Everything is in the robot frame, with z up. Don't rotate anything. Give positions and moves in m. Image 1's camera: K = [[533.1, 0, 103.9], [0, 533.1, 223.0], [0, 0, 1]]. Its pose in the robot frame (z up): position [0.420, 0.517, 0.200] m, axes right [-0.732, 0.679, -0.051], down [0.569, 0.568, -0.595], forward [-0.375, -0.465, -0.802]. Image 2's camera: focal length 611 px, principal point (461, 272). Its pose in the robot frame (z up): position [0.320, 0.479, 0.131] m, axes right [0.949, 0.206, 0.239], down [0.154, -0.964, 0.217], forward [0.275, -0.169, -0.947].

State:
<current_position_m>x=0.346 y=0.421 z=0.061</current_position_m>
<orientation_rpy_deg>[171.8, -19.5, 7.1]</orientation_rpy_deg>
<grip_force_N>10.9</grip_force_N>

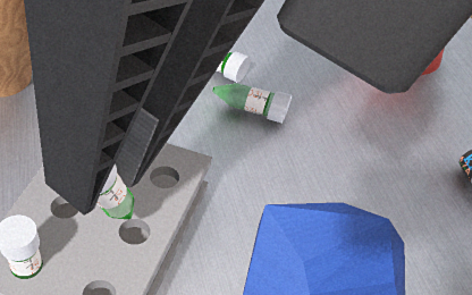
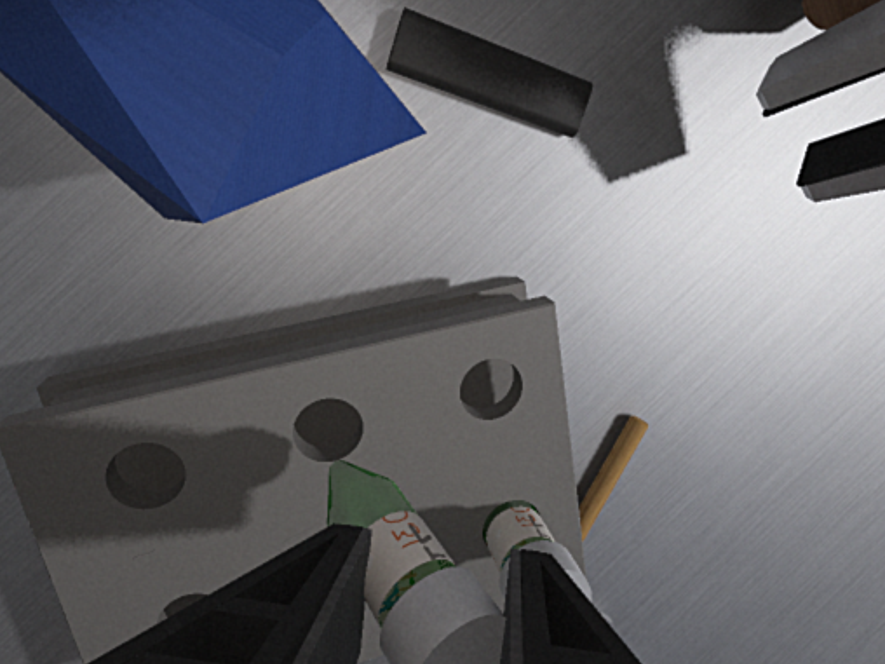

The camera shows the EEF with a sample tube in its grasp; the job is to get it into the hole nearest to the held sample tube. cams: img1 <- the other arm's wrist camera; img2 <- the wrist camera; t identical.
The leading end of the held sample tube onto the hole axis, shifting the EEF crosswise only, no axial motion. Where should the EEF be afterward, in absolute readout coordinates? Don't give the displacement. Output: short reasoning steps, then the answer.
Now at x=0.346 y=0.421 z=0.061
Move by x=-0.001 y=0.002 z=0.000
x: 0.346 - 0.001 = 0.345
y: 0.421 + 0.002 = 0.423
z: 0.061 + 0.000 = 0.061
So: x=0.345 y=0.423 z=0.061
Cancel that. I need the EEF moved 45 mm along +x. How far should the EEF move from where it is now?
x=0.045 y=0.000 z=0.000
